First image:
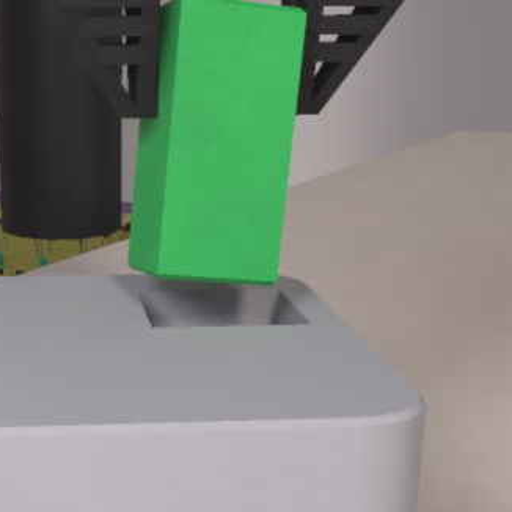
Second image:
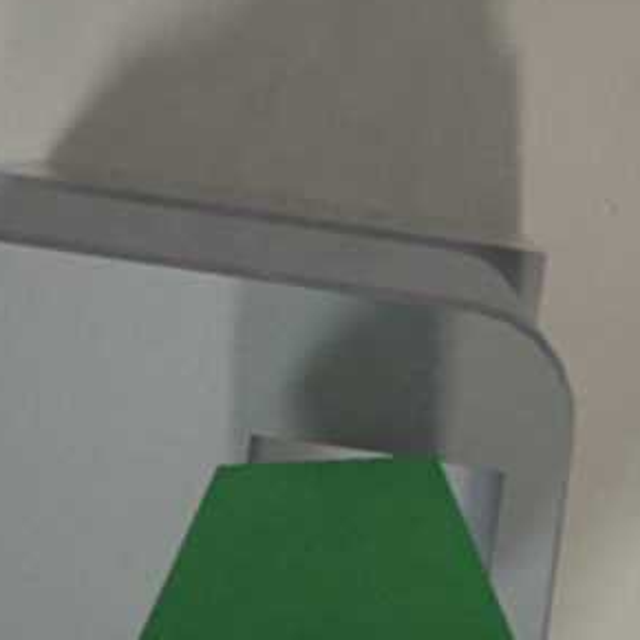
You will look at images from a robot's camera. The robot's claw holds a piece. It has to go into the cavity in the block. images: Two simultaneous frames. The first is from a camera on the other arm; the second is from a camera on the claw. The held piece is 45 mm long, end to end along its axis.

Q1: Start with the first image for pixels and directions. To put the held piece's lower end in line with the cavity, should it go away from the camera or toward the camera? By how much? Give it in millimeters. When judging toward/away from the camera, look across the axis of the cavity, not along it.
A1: 3 mm toward
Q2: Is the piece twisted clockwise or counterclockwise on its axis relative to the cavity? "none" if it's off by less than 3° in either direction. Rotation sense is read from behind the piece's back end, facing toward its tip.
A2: Counterclockwise
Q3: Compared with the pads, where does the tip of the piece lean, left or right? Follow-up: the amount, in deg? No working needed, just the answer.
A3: 6° left
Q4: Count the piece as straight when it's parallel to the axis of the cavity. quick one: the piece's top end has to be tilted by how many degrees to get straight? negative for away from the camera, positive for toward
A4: +8°
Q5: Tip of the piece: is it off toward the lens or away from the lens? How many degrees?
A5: Toward the lens, 8°
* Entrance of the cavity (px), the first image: [219, 307]
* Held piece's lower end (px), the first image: [199, 277]
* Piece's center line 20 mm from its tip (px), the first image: [210, 161]
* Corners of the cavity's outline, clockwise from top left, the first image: [136, 291], [278, 289], [311, 324], [151, 327]
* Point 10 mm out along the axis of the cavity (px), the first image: [221, 250]
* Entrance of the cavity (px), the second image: [358, 584]
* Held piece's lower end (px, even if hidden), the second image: [327, 574]
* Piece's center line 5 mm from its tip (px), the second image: [327, 606]
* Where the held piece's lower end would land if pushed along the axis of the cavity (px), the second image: [333, 543]
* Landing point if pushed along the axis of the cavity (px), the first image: [198, 302]
